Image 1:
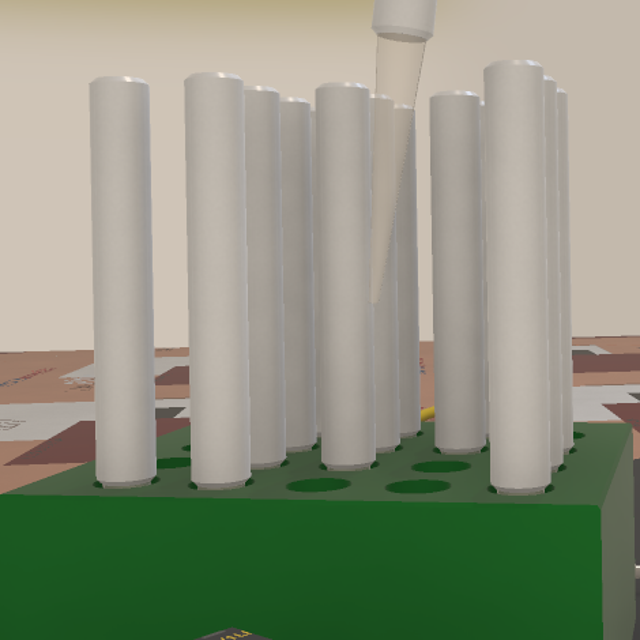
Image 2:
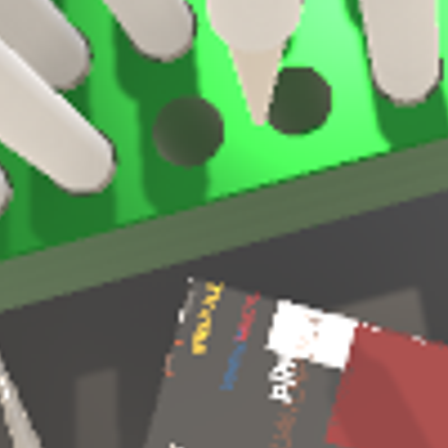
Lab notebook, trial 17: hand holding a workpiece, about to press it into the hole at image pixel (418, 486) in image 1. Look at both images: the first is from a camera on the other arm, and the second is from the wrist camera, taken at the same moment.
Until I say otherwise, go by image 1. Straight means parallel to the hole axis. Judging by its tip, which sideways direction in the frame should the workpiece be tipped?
Right
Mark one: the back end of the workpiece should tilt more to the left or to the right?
left
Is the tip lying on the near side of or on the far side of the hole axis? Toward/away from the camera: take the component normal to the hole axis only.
near side
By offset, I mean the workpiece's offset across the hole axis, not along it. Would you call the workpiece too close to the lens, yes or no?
Yes
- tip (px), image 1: (373, 303)
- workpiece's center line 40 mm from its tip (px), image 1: (398, 69)
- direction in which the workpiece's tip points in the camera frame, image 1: [-0.11, 0.99, 0.00]
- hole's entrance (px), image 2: (296, 100)
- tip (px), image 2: (259, 120)
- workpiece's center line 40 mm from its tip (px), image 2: (255, 26)
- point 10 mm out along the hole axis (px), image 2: (290, 85)
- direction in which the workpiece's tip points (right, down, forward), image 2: [0.04, 0.22, 0.98]
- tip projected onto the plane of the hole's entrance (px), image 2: (284, 166)
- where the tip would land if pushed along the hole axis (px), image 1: (376, 498)
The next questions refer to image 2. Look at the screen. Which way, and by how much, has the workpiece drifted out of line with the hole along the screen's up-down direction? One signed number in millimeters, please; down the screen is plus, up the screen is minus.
+11 mm
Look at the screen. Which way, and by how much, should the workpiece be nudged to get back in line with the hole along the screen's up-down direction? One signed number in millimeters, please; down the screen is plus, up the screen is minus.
-11 mm
